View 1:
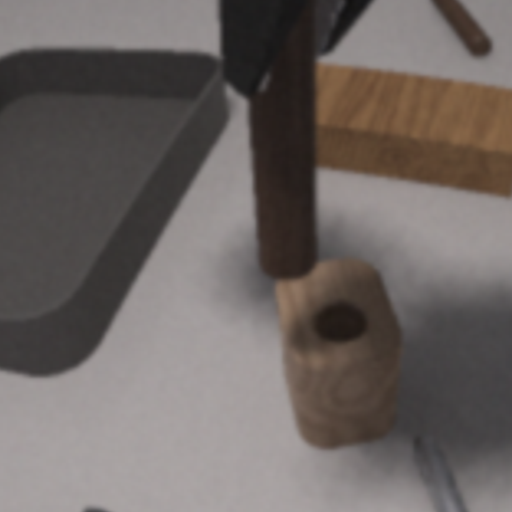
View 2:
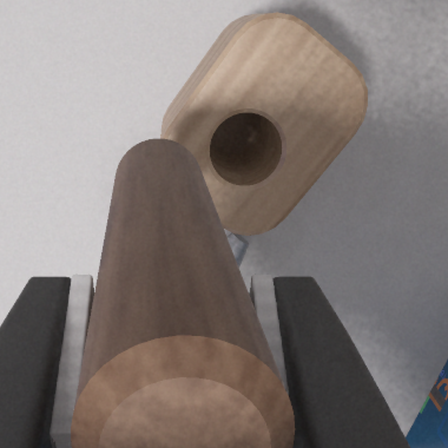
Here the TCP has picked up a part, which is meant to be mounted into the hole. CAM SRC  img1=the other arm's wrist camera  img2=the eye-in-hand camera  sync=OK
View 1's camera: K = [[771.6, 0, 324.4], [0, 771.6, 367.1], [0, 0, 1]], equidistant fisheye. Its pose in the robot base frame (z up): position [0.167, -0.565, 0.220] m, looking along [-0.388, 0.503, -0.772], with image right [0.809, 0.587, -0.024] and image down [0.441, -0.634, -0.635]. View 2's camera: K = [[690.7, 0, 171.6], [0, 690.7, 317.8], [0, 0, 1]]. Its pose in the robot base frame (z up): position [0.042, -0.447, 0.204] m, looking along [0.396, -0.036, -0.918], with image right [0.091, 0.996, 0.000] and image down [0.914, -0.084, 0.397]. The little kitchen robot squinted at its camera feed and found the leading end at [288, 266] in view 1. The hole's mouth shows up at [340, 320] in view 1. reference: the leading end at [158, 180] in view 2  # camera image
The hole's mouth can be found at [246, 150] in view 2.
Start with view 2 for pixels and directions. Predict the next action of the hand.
Tilt the part's rear end 2° left, pivoting on its leading end. Move the part 19.4 mm right and 1.0 mm toward the bottom of the picture. Then slide it straight in.
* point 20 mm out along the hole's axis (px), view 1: [339, 274]
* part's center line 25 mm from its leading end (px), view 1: [285, 189]
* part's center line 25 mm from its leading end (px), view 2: [161, 216]
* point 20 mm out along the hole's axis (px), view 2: [255, 167]
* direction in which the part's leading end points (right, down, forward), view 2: [-0.04, -0.40, 0.92]
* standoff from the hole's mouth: 36.5 mm
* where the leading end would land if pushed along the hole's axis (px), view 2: [161, 146]
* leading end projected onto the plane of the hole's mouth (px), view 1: [295, 355]
